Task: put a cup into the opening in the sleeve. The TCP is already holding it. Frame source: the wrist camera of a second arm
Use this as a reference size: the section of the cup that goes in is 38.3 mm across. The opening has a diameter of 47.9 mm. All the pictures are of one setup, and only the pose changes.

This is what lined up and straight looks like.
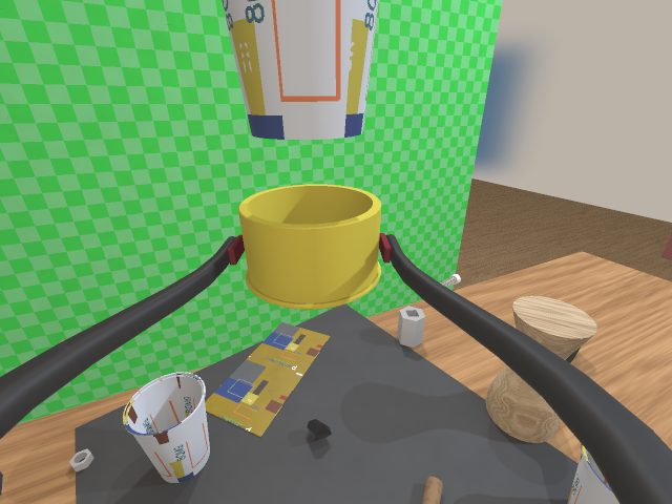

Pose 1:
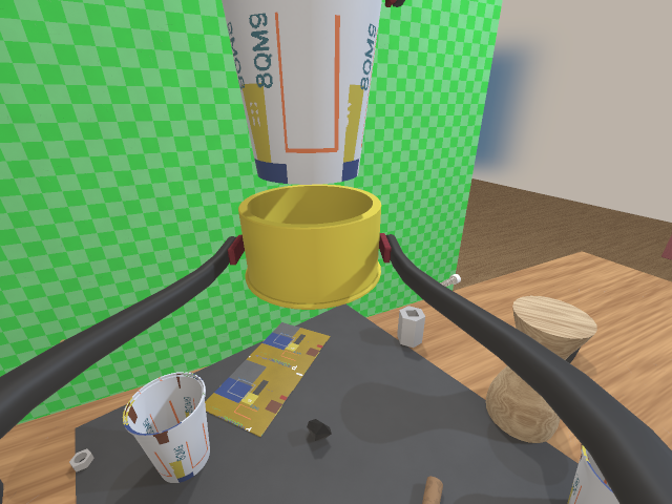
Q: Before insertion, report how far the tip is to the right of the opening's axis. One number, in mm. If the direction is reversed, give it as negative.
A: 0
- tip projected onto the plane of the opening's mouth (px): [309, 198]

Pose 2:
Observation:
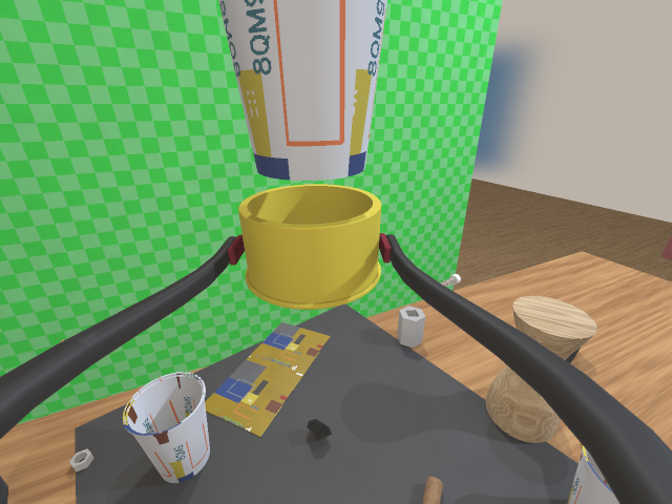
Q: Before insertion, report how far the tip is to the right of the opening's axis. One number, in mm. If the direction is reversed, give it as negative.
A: 1
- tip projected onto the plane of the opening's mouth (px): [313, 203]

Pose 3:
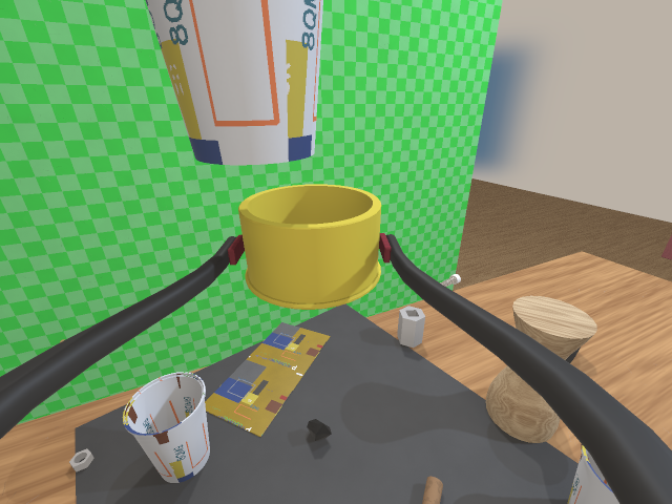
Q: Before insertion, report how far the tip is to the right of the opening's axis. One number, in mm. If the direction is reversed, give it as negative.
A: -18
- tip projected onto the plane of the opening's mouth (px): [263, 208]

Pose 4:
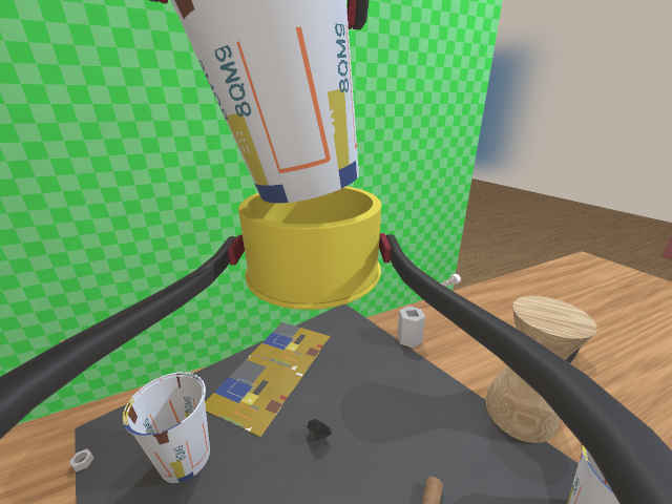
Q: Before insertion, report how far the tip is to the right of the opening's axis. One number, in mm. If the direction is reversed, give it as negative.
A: 0
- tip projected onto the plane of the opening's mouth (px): [310, 199]

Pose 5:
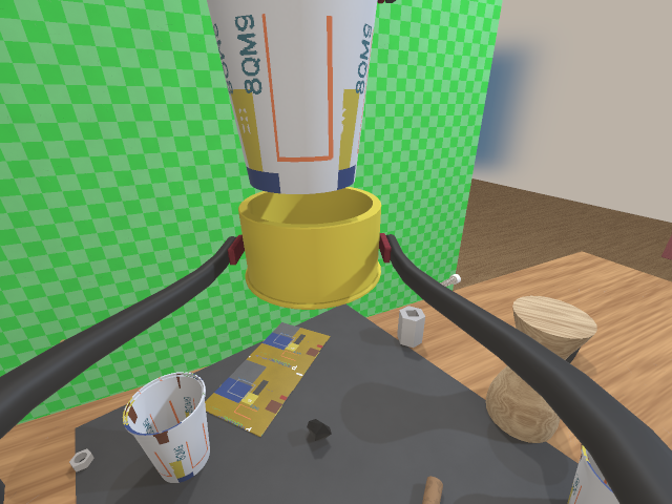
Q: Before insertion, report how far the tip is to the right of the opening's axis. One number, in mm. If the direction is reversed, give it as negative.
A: -2
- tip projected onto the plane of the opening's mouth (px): [304, 202]

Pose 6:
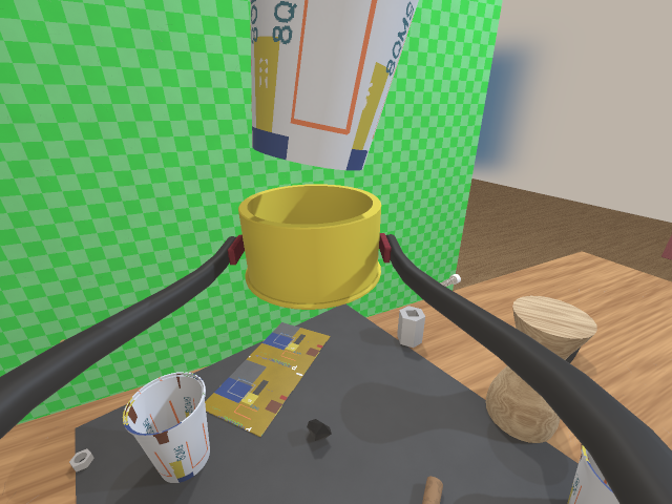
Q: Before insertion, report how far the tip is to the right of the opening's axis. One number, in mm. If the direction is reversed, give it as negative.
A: 0
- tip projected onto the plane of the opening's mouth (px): [311, 205]

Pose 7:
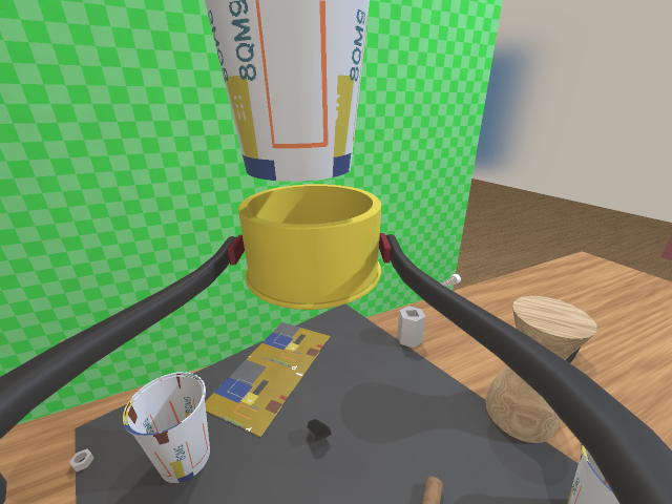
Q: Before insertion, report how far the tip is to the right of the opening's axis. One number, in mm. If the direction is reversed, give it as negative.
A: -4
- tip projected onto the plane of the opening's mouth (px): [301, 200]
